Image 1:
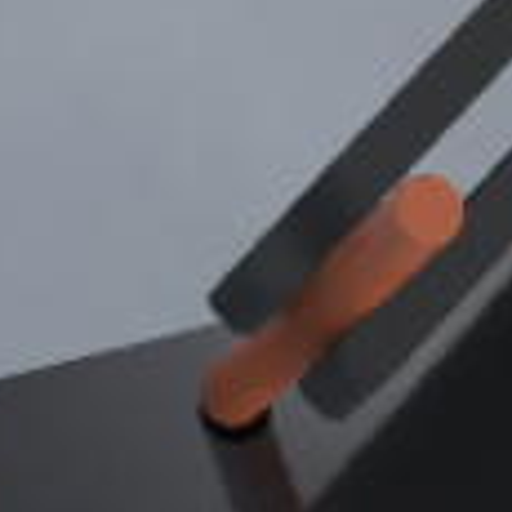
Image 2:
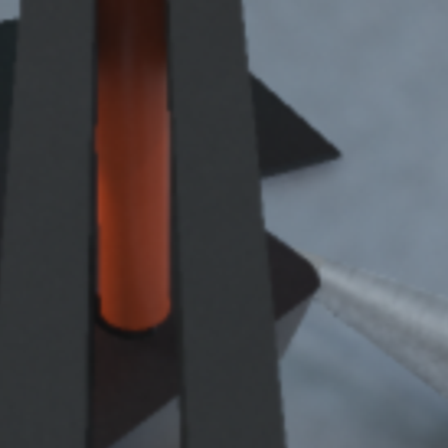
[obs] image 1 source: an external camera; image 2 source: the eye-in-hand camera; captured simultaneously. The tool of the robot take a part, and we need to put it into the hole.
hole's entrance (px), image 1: (234, 410)
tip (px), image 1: (230, 394)
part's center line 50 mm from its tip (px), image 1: (402, 233)
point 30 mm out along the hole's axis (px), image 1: (224, 237)
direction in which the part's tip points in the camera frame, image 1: [-0.32, 0.16, 0.93]
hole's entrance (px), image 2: (120, 313)
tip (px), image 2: (135, 310)
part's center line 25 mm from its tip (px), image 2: (131, 52)
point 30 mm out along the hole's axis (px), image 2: (259, 18)
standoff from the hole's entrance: 1.1 mm
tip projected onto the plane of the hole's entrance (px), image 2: (130, 320)
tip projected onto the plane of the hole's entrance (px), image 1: (230, 400)
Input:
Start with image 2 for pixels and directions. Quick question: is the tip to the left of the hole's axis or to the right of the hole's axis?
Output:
right
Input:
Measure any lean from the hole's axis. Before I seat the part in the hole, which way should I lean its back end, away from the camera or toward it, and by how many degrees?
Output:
Away from the camera, by 7.3 degrees.
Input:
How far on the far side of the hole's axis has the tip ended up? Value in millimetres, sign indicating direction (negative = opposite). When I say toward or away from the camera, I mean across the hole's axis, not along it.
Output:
-0.2
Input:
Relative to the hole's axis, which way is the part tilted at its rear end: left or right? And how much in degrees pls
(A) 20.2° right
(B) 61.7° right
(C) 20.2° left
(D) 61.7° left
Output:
C
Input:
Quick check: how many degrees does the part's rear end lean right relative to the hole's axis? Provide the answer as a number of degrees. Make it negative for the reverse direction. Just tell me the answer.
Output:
-20.2
